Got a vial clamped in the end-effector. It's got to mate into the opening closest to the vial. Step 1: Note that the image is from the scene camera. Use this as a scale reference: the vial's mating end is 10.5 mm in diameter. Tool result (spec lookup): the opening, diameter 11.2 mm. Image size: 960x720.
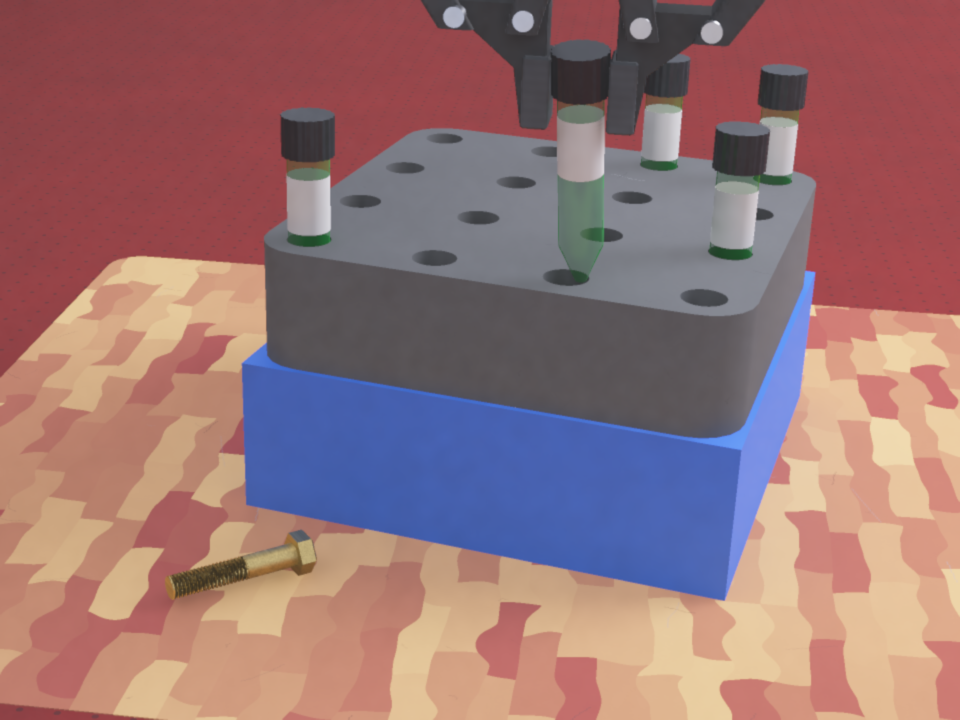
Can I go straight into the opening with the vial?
No. Tilt the vial's top 3° right and 8° away from the camera, pivoting on its lower end. Move the vial 3.5 mm left and 2.1 mm away from the camera. Then push it straight in.

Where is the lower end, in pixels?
(580, 279)

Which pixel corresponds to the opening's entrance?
(566, 277)

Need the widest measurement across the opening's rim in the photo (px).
46 px

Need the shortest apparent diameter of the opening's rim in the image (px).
16 px

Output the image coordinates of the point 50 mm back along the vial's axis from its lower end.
(580, 81)

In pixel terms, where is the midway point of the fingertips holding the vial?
(578, 124)

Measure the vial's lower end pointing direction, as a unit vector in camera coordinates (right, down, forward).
[0.03, 0.85, 0.53]

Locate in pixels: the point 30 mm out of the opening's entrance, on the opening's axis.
(573, 155)

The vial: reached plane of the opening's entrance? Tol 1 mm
yes

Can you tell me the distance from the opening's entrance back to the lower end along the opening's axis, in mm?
0.4 mm

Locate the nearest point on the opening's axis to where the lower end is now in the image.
(566, 276)

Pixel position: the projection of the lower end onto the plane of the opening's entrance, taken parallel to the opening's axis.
(580, 281)

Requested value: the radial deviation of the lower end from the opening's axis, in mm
4.1 mm
